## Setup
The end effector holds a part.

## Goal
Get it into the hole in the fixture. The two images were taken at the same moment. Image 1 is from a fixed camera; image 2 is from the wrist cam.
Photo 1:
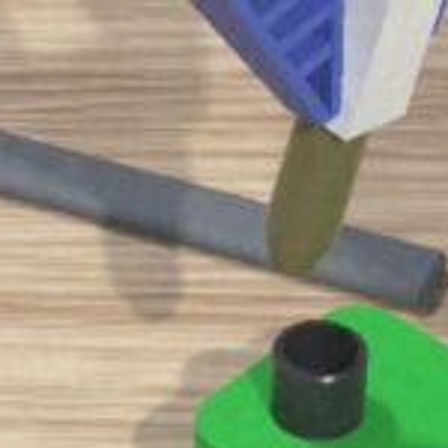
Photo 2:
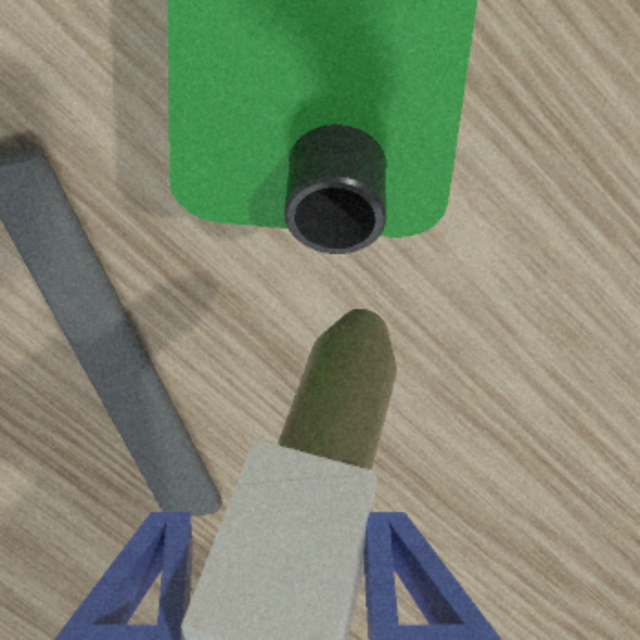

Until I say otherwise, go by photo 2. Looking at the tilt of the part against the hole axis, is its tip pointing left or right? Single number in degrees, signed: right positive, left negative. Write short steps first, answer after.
Tip at (364, 328)
30 mm back along its center line: (288, 572)
If it were straight, that would be at (359, 614)
The difference has a component of 72.5 px left
At about 12.32 px/mm, that's 72.5 / 12.32 = 5.9 mm
Its back end leans asin(5.9 / 30) = 11° that way, so its tip points right
Answer: +11

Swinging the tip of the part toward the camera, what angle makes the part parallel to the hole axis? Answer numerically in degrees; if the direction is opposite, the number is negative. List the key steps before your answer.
If it were straight, the part would be seen about 48° from end-on
It's seen about 42° from end-on
Its back end leans 48 - 42 = 6° toward the camera, so its tip points away from the camera
Answer: +6

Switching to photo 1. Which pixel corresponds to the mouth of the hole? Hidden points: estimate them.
(320, 348)

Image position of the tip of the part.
(288, 265)

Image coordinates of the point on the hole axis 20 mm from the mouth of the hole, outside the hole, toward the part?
(328, 214)

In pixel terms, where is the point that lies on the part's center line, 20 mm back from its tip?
(333, 123)

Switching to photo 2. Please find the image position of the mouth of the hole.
(334, 218)

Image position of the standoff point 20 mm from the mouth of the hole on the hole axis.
(327, 360)

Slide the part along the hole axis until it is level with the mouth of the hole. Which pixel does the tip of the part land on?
(365, 238)

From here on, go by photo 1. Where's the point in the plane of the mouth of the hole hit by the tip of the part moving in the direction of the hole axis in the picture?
(284, 353)

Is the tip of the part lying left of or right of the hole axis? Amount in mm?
4.3 mm left

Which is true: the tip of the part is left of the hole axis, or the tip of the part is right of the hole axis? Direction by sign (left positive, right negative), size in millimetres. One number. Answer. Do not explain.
+4.3
